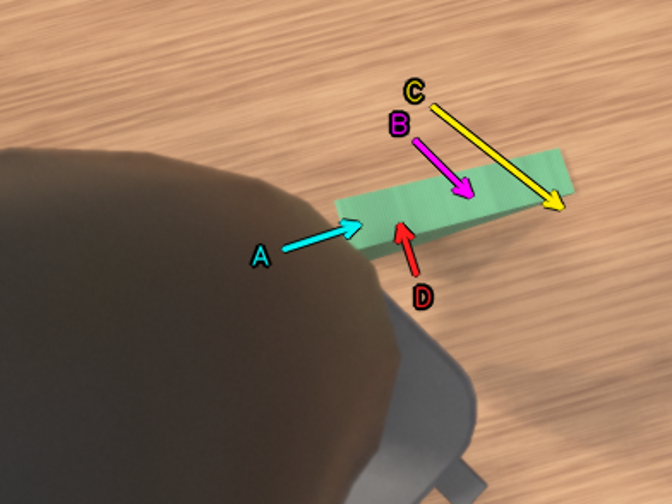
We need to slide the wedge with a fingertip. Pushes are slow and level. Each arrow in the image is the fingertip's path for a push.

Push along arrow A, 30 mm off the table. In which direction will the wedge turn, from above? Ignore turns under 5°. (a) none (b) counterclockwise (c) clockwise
a
